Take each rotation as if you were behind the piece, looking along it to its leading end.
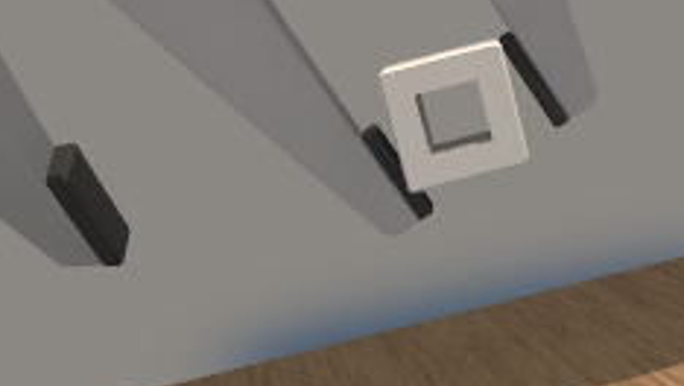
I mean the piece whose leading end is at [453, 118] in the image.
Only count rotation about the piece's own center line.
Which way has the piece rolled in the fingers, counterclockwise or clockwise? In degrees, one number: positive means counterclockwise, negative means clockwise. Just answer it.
20

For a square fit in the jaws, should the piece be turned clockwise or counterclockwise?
Clockwise
